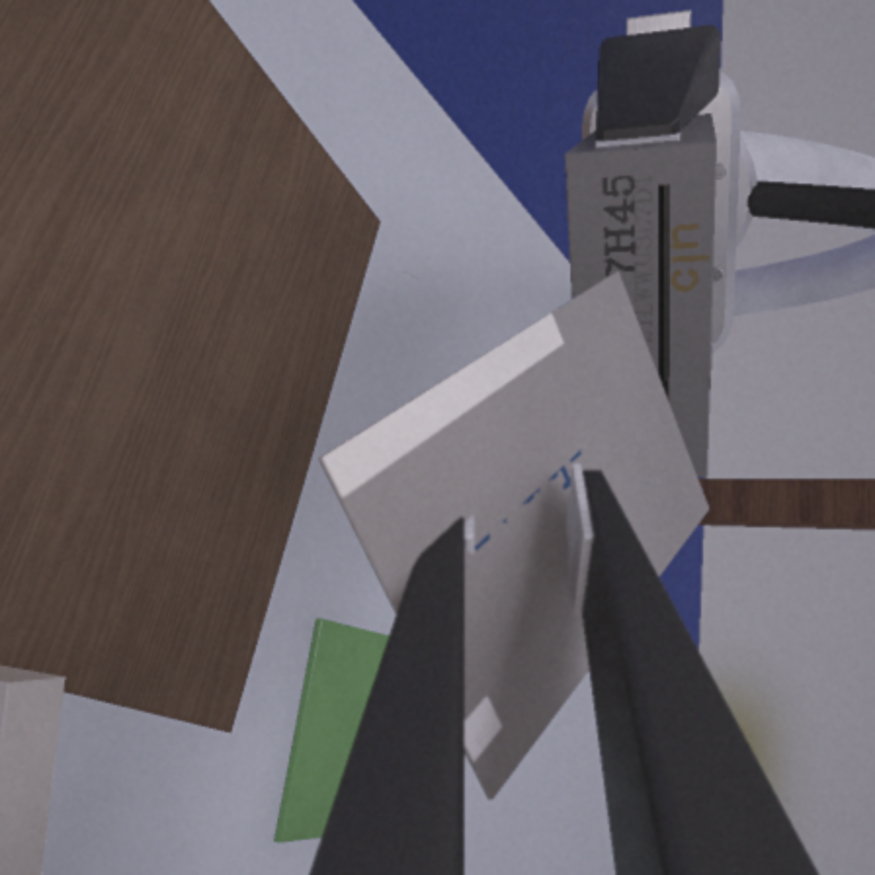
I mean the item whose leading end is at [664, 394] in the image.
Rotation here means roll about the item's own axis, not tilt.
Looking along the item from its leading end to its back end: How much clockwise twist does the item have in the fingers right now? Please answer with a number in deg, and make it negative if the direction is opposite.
29

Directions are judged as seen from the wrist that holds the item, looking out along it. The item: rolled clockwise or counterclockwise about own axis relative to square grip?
Counterclockwise

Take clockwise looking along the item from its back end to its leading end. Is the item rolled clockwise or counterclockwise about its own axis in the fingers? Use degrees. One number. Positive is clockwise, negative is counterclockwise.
-29
